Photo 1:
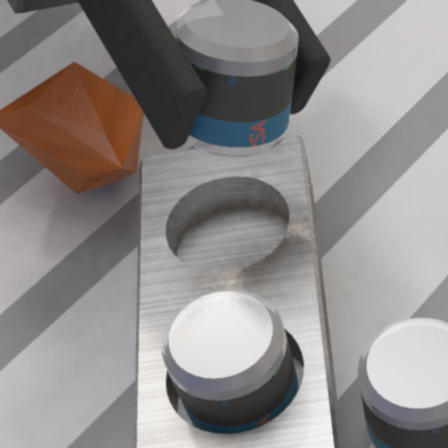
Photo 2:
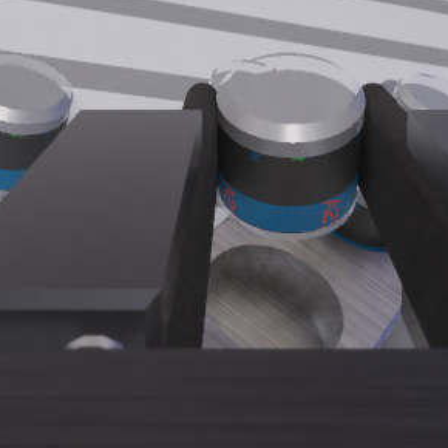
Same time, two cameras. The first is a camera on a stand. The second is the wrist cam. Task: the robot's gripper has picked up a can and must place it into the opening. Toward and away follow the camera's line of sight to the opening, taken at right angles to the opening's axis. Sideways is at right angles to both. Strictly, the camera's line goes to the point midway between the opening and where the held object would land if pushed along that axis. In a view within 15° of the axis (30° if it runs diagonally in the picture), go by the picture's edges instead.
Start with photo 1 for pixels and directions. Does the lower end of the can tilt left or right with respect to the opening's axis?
left

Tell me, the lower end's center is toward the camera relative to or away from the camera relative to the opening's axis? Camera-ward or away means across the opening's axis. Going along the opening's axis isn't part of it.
away

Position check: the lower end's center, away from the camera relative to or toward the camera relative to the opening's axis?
away

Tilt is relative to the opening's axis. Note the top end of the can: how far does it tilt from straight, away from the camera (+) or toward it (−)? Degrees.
8°

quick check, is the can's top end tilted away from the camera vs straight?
yes
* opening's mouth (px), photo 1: [227, 222]
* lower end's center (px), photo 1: [229, 129]
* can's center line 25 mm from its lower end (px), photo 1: [237, 23]
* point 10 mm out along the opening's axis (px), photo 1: [218, 193]
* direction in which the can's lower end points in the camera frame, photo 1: [-0.15, 0.73, 0.67]
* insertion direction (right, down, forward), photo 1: [0.09, 0.57, 0.81]
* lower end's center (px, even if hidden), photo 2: [286, 199]
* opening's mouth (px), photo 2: [274, 300]
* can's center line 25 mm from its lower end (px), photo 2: [291, 88]
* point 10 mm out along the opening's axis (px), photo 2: [291, 266]
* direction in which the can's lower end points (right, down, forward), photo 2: [0.00, 0.83, 0.56]
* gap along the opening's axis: 25.6 mm
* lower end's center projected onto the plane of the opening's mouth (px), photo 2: [242, 291]
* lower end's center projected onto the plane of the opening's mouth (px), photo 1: [250, 208]

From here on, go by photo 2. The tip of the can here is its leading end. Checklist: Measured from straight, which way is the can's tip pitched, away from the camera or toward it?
The tip is pitched 7° away from the camera.

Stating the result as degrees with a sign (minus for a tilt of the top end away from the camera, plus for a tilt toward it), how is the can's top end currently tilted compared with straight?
+7°
